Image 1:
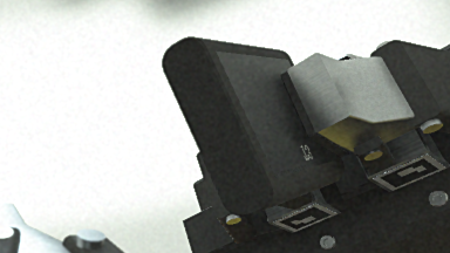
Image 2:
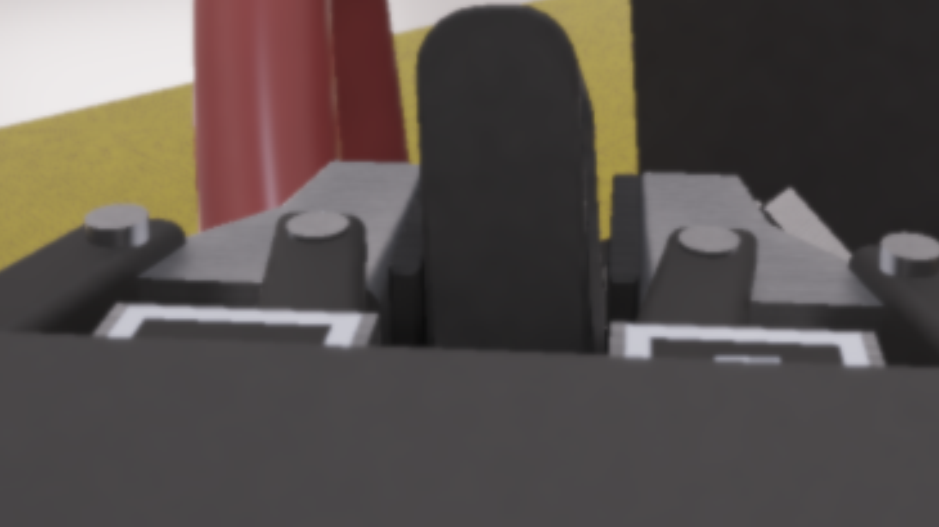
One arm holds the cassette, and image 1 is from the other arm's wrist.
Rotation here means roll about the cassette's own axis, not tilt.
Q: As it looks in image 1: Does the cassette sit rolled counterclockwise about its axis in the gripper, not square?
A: No
